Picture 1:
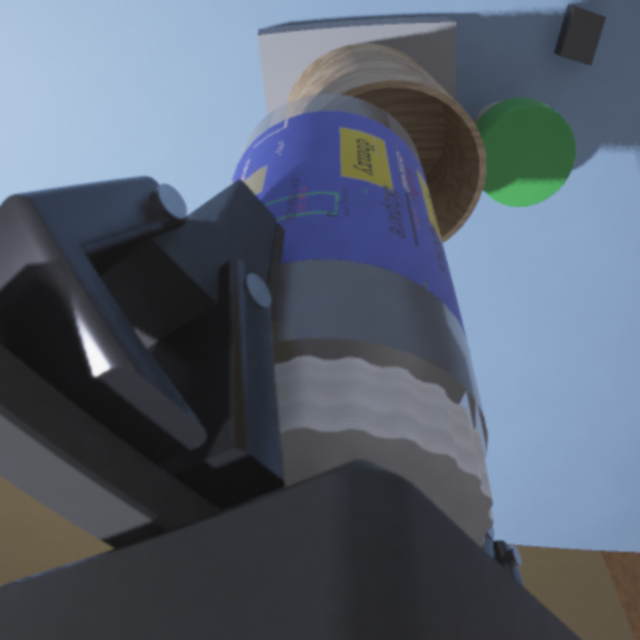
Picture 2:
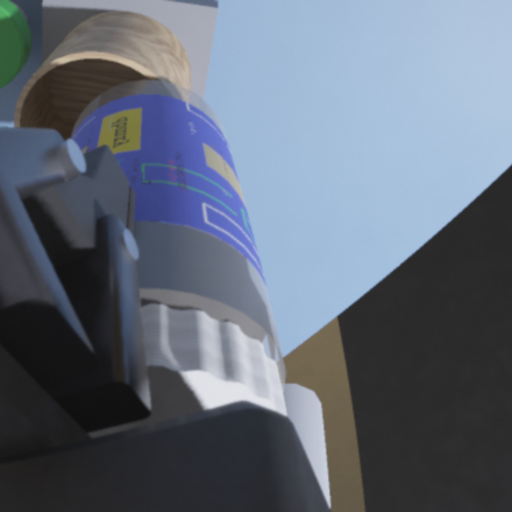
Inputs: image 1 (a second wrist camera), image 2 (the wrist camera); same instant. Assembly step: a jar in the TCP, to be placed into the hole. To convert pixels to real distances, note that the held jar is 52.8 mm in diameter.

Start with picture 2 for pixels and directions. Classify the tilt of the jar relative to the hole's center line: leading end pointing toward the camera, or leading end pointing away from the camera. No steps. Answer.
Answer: away

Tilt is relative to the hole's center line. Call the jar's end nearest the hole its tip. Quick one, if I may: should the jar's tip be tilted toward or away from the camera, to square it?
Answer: Toward

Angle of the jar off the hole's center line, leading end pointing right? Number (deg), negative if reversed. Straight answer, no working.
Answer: -5

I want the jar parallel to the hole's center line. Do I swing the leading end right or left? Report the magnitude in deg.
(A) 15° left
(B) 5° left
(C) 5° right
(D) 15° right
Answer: C

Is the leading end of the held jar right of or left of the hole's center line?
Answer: right

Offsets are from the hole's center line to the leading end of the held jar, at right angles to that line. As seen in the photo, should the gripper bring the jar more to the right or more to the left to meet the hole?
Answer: It should bring it more to the left.
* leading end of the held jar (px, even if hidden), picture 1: (329,178)
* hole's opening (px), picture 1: (390,177)
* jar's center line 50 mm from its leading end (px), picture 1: (327,280)
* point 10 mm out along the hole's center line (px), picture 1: (396,190)
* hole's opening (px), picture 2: (96,134)
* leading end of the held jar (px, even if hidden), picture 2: (148,152)
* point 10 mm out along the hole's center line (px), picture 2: (91,148)
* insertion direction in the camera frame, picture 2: [0.13, -0.68, 0.73]
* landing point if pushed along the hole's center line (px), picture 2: (149,148)
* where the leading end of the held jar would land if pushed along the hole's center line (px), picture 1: (328,174)
